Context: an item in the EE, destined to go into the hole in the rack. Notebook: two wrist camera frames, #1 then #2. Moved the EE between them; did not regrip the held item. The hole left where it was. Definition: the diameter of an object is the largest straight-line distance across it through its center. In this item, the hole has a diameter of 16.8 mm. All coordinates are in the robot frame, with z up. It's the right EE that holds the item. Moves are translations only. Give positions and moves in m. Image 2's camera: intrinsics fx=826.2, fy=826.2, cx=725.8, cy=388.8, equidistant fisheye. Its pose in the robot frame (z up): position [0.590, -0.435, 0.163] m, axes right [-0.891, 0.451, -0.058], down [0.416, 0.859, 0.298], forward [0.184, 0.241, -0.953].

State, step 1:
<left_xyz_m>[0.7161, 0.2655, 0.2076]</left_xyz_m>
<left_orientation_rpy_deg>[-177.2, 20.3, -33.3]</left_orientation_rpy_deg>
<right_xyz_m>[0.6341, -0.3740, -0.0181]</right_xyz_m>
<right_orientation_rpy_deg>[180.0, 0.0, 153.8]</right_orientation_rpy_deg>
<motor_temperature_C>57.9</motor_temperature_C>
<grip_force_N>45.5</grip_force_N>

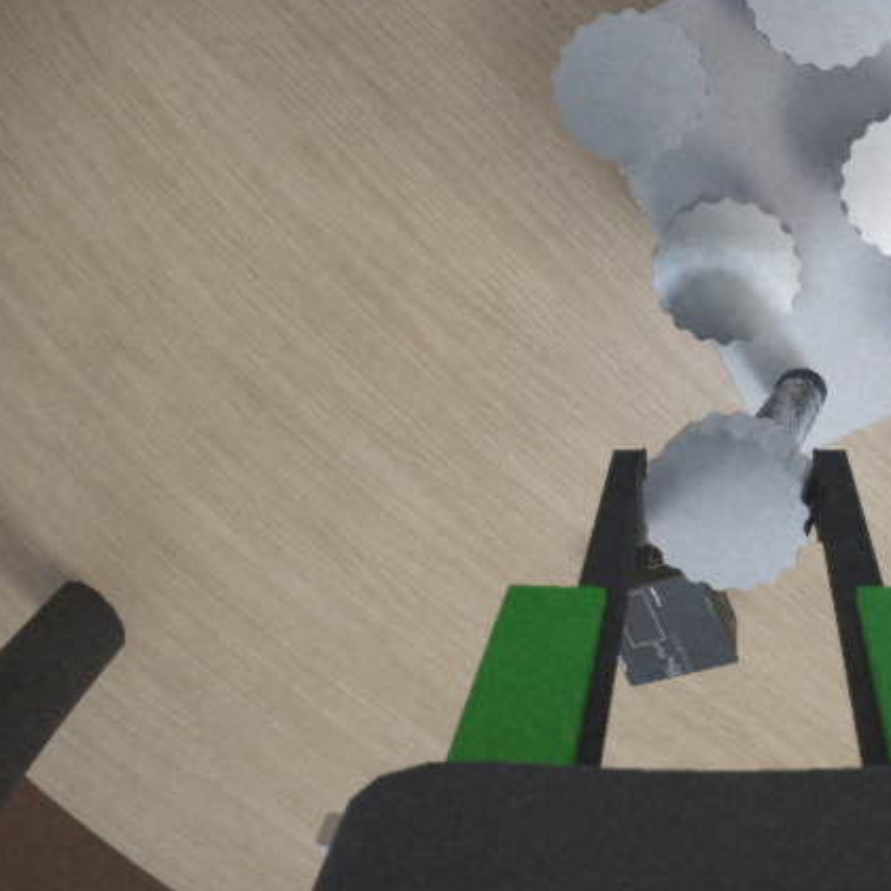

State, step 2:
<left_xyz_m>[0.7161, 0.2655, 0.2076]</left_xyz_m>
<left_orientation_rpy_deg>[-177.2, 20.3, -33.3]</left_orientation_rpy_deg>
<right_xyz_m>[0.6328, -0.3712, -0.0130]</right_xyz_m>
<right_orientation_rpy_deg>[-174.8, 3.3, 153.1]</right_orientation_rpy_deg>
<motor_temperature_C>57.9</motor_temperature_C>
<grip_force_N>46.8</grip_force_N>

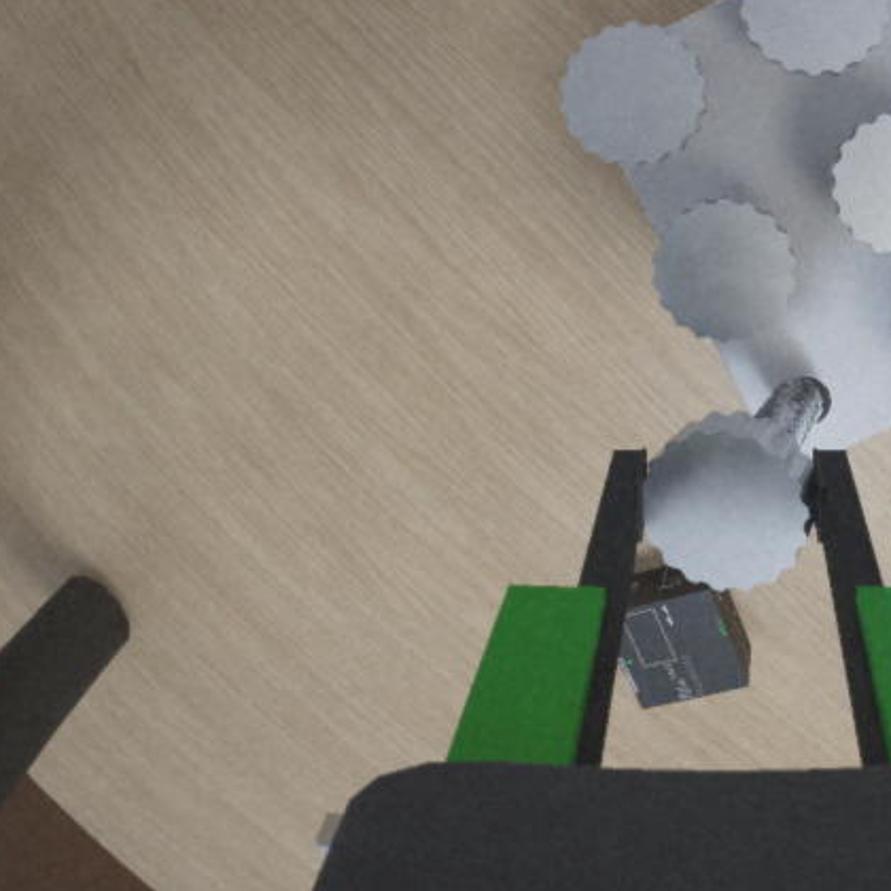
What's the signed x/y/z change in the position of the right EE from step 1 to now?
[-0.0013, 0.0028, 0.0051]
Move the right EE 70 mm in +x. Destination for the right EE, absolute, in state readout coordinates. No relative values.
[0.7028, -0.3712, -0.0130]
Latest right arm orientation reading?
[-174.8, 3.3, 153.1]
